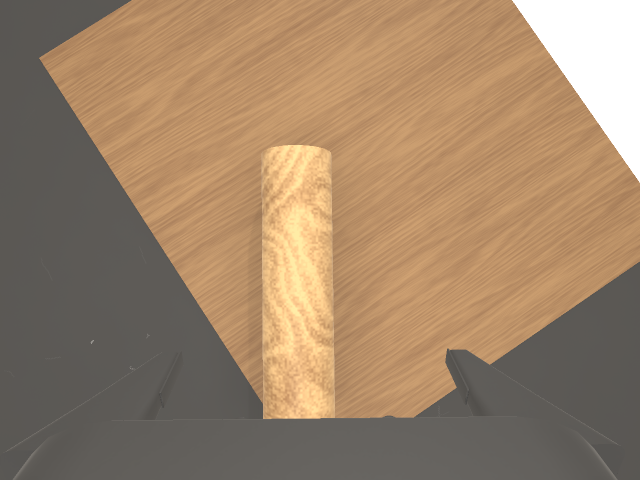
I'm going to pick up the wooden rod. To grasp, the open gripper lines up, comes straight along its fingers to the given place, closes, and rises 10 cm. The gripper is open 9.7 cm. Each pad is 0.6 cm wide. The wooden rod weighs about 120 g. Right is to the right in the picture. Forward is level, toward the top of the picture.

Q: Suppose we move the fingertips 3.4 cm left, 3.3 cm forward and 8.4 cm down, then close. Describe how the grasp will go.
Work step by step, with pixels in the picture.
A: Open fingertips: (171, 264) and (339, 263)
Their height above the table: 1.7 cm
Way in: clear.
The fingers overlap it by 2.7 cm from their tips.
Width at the pads: 3.9 cm
Once gripped, the pads press on it head-on.
Weight: about 120 g
Center of mass: (297, 288)
The pads can hold that.
Answer: It's held firmly, and lifts cleanly.

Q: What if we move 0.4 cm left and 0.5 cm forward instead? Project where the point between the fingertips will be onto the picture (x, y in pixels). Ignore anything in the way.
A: (304, 341)
